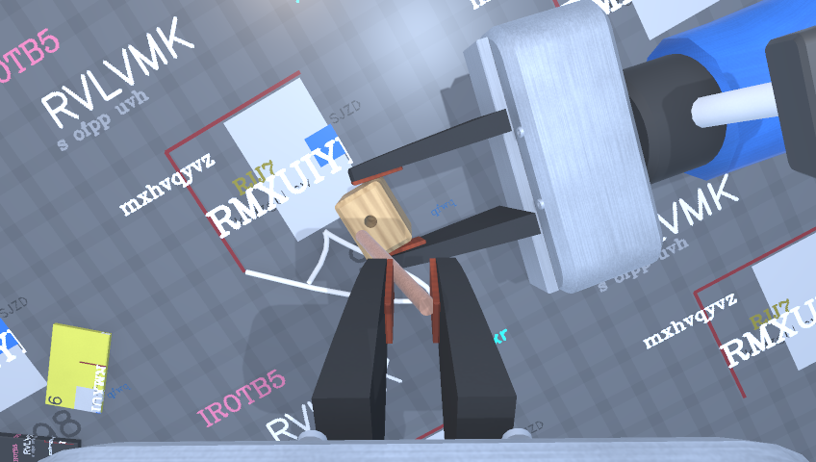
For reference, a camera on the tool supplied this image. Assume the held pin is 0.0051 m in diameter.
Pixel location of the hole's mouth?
(370, 221)
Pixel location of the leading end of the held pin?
(361, 236)
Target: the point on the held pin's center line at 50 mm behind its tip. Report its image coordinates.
(404, 281)
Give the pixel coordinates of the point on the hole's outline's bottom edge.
(370, 227)
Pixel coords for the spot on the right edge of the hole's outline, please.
(377, 221)
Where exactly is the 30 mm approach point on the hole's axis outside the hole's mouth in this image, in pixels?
(364, 237)
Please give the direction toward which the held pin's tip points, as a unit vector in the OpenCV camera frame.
[-0.33, -0.26, 0.91]
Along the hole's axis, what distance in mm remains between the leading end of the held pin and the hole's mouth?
Can't tell exactly when looking along the axis: probably 14 to 38 mm. A side view would settle it.
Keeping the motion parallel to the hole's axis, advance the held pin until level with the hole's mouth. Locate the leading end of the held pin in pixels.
(366, 223)
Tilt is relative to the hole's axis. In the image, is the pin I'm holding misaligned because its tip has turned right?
No
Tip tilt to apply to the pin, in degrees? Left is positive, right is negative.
-20°
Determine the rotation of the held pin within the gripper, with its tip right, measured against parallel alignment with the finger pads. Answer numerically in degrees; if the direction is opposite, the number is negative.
-20
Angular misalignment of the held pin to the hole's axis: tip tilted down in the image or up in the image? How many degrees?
Up, 3°
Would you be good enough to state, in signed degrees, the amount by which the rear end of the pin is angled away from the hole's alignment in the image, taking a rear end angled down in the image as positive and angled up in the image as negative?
+3°
